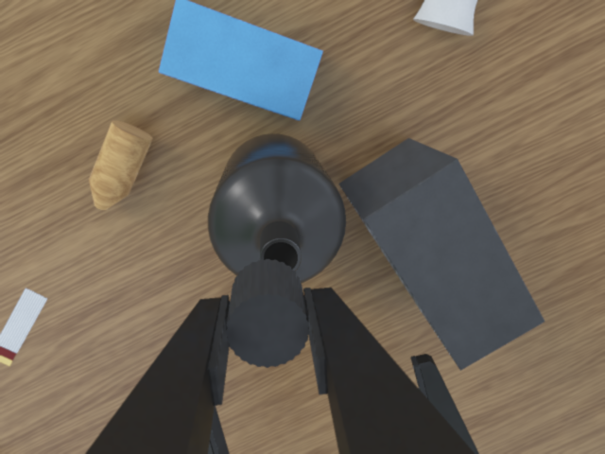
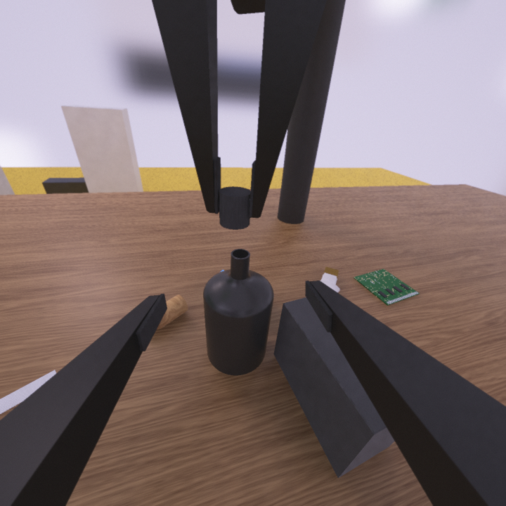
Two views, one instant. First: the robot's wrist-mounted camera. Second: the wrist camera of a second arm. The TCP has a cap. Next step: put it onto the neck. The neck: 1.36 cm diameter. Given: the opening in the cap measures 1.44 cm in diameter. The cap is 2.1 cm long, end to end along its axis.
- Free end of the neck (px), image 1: (280, 258)
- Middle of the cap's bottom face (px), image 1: (267, 291)
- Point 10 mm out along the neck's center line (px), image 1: (281, 270)
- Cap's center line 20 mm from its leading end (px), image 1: (267, 330)
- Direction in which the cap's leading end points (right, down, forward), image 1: [-0.08, -0.31, 0.95]
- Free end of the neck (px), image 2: (240, 253)
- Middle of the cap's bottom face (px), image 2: (234, 223)
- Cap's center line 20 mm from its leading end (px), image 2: (235, 192)
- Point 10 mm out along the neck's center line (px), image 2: (241, 241)
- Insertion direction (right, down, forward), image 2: [-0.06, 0.84, 0.54]
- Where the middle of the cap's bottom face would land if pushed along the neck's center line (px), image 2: (234, 253)
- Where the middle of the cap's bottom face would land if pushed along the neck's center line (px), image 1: (266, 259)
